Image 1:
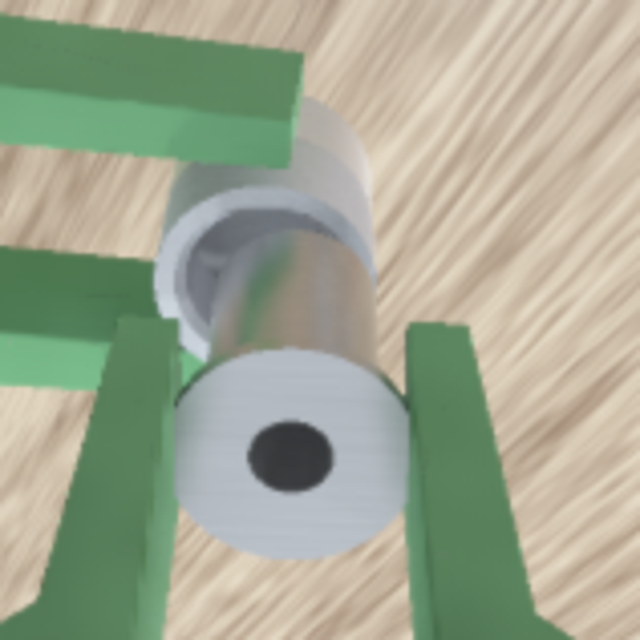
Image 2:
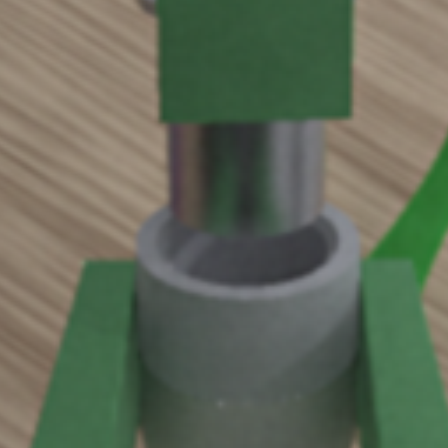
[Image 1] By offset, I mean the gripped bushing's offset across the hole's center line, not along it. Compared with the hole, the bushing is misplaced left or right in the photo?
Right

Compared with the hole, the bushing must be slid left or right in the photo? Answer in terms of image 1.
Left

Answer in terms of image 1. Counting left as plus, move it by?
3.8 mm
